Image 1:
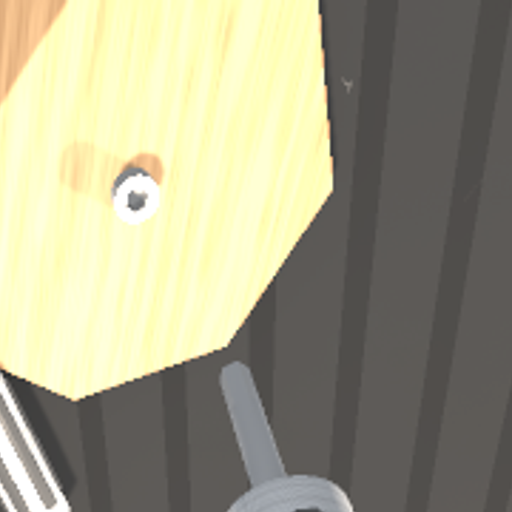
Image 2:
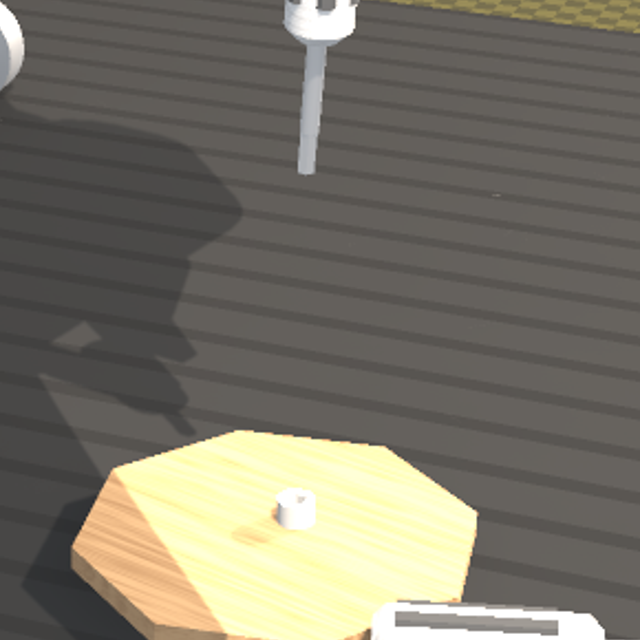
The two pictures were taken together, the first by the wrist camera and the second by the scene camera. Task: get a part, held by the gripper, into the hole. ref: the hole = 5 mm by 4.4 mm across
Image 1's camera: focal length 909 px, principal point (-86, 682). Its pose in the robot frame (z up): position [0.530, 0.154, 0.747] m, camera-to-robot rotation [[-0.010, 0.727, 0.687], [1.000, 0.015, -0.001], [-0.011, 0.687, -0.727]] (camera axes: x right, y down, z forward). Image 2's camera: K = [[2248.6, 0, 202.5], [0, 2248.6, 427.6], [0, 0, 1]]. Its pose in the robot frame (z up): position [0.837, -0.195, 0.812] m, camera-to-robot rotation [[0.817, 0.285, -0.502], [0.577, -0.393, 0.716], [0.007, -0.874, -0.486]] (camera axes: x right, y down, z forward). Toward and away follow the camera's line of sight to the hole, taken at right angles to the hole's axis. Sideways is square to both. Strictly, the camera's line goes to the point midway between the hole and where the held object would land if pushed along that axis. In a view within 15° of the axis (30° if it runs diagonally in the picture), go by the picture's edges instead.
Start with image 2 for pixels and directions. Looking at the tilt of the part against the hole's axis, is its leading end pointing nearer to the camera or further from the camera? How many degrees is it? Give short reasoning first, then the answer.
If it were straight, the part would be seen about 67° from end-on
It's seen about 62° from end-on
Its tail end leans 67 - 62 = 5° nearer to the camera, so its leading end points further from the camera
Answer: 5 deg further
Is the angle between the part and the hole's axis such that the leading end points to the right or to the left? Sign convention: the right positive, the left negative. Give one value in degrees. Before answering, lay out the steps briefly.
Leading end at (305, 171)
30 mm back along its center line: (316, 47)
If it were straight, that would be at (309, 42)
The difference has a component of 7.3 px to the right
At about 4.64 px/mm, that's 7.3 / 4.64 = 1.6 mm
Its tail end leans asin(1.6 / 30) = 3° that way, so its leading end points to the left
Answer: -3
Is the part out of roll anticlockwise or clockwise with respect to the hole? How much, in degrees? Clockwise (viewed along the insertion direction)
Hard to tell from this view: probably between 20 deg clockwise and 11 deg anticlockwise. A closer look or another angle would help.
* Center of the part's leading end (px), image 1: (233, 373)
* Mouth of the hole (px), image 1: (137, 199)
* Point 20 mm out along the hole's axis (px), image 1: (153, 230)
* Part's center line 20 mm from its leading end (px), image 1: (259, 453)
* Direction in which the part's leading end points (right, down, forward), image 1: [0.06, -0.75, 0.66]
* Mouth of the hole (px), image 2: (296, 498)
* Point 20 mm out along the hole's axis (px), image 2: (298, 425)
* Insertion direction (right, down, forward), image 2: [-0.01, 0.87, 0.49]
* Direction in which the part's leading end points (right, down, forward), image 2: [-0.05, 0.82, 0.56]
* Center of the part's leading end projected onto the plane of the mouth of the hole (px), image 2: (295, 498)
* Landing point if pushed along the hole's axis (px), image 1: (136, 198)
